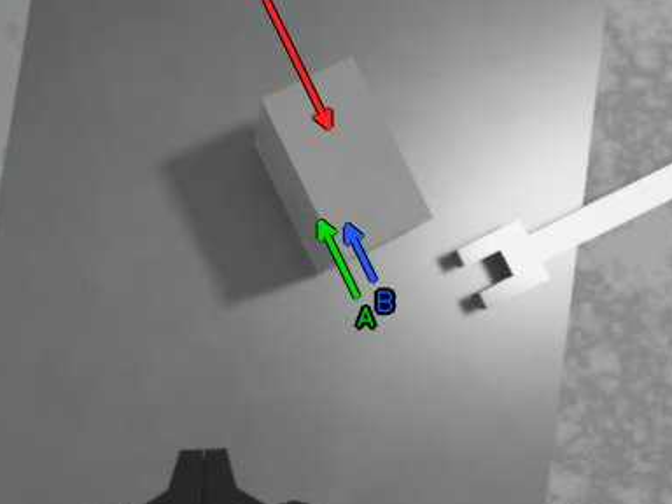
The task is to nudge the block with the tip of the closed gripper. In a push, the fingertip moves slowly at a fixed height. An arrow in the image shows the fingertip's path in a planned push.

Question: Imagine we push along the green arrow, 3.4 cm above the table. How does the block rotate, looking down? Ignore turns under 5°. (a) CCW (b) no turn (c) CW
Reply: c
